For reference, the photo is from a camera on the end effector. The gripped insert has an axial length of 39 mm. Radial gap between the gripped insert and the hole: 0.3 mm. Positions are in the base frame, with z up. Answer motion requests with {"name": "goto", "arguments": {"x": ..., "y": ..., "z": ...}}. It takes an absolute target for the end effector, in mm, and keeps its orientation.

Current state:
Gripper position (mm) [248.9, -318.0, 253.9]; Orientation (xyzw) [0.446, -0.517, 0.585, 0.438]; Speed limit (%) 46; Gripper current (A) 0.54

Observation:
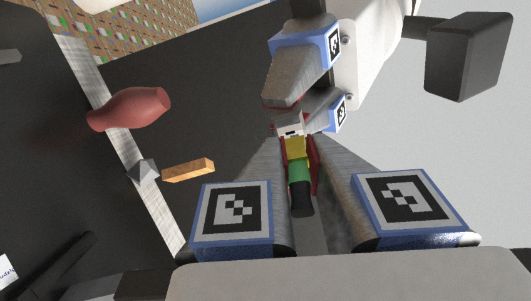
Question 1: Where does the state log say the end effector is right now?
[248.9, -318.0, 253.9]
